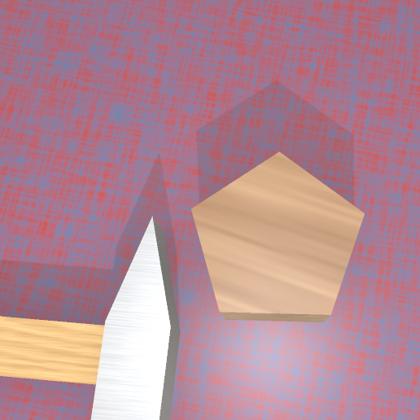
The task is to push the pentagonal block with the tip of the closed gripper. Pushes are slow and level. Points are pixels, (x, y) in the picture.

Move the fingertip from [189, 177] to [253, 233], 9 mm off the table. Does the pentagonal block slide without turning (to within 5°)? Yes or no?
Yes
